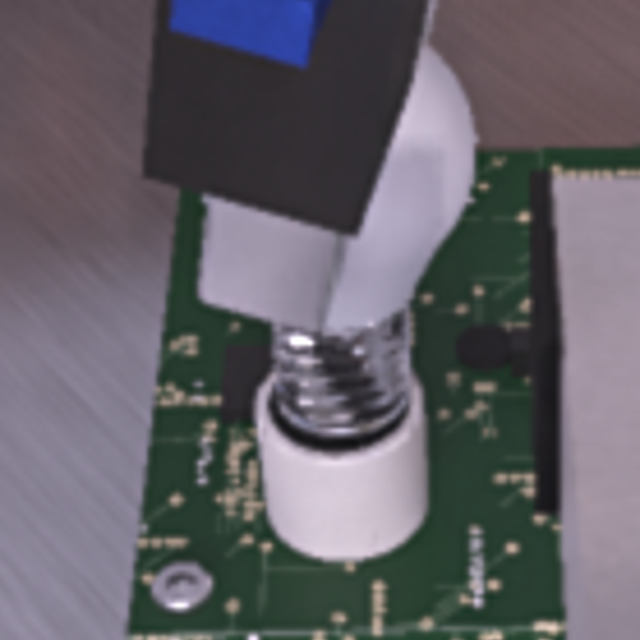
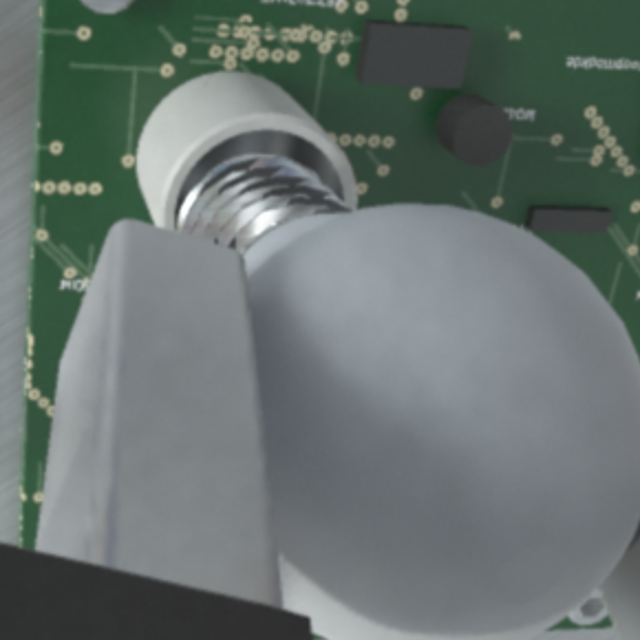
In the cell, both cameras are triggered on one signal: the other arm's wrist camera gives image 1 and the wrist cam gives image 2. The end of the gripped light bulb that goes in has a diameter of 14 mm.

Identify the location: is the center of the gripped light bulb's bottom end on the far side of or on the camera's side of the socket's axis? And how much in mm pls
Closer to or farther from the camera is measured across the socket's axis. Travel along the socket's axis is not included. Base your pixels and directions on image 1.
Camera's side, 1 mm

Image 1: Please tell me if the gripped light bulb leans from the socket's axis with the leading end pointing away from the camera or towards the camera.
Towards

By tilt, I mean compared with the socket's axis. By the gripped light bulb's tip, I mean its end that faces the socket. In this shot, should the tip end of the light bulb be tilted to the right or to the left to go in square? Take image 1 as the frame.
It should be tilted to the right.

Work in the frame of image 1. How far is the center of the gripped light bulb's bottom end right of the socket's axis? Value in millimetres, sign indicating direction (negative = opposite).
0
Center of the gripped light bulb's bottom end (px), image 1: (343, 396)
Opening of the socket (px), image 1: (339, 400)
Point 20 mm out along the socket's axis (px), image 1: (327, 257)
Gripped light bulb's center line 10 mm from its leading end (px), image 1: (341, 319)
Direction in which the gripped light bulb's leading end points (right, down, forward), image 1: [-0.01, 0.80, 0.60]
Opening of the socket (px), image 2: (260, 213)
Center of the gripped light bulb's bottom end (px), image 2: (250, 226)
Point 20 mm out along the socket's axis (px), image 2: (326, 315)
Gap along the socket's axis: 2 mm
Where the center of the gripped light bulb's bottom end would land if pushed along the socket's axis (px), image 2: (246, 219)
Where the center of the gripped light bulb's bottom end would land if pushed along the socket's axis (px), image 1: (344, 408)
